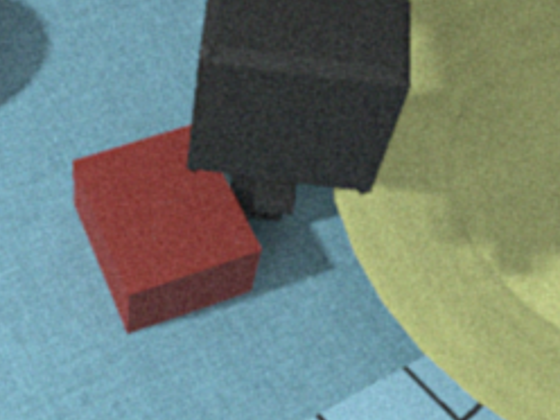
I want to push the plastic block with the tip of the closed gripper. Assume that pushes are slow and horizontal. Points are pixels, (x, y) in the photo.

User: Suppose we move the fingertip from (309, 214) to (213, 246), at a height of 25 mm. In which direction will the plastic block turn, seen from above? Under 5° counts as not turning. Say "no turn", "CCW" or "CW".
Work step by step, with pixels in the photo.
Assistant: In the photo, it goes mostly left.
The center of mass is at (162, 226). Projected to the push's height, it's at (163, 216).
The push's line passes below the center of mass.
Pushing left, below the center of mass, turns it clockwise.
Answer: CW
